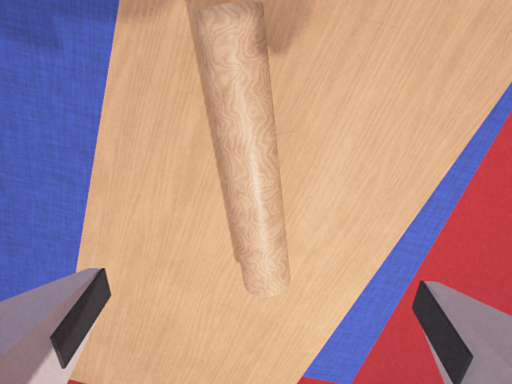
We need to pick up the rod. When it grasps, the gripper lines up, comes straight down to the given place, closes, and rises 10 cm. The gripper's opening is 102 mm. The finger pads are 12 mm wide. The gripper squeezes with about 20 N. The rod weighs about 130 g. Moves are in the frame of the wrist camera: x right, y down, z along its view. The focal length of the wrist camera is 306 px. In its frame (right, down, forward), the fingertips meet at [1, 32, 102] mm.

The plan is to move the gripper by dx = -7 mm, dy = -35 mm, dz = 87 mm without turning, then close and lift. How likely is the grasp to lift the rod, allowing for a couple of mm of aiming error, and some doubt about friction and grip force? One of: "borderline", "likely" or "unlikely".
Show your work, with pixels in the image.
Open fingertips: [164, 183] and [329, 189]
Their height above the table: 43 mm
Way in: clear.
Between the pads: nothing. They close 5 mm short of it.
Answer: unlikely

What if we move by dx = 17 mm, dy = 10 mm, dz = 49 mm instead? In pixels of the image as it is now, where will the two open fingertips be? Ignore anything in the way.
[191, 272] and [398, 280]

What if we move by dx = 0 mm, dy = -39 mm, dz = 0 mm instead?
[108, 167] and [415, 177]

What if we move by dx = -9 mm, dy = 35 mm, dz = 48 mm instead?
[136, 323] and [344, 332]

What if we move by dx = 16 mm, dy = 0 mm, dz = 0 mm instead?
[155, 281] and [463, 294]

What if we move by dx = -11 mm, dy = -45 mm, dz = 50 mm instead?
[134, 163] and [340, 169]

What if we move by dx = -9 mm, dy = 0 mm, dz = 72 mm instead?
[153, 244] and [332, 251]

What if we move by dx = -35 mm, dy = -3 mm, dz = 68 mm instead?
[104, 241] and [287, 248]
